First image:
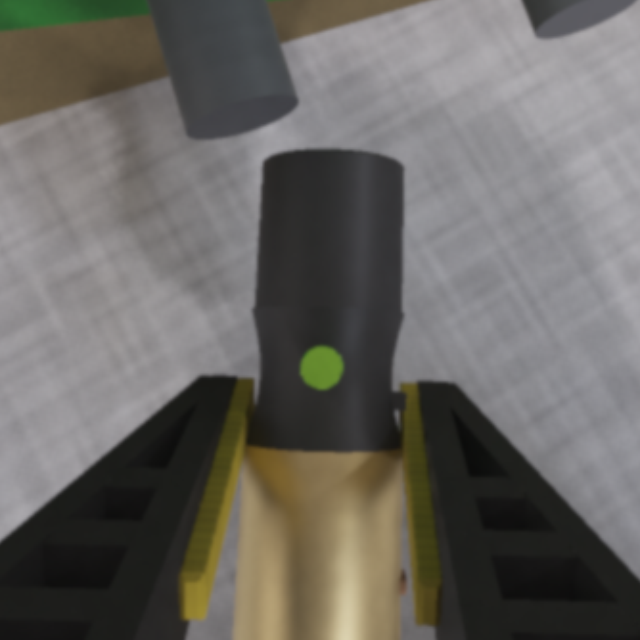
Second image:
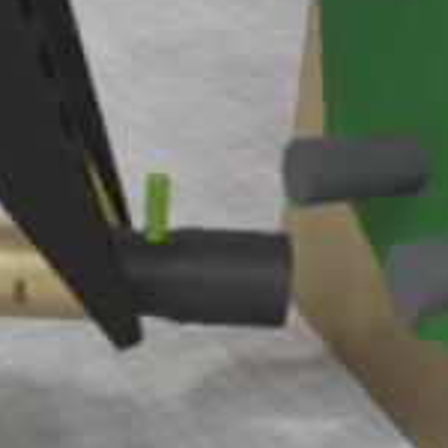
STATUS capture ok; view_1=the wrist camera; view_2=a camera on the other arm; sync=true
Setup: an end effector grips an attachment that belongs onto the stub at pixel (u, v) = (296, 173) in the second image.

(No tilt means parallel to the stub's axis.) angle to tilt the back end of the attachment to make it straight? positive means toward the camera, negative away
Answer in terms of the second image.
+17.4°
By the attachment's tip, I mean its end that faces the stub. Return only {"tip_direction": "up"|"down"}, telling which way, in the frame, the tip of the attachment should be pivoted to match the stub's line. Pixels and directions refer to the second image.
{"tip_direction": "up"}
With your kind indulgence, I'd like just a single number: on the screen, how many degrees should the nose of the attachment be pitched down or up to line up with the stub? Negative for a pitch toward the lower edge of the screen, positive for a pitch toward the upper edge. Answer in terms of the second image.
+9.9°
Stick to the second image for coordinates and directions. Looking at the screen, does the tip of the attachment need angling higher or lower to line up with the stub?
Higher
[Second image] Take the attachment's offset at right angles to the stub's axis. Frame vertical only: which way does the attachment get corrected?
Toward the top
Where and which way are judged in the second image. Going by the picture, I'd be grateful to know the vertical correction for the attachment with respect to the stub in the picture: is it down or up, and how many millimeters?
Up, 16.9 mm
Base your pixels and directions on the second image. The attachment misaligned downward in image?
Yes
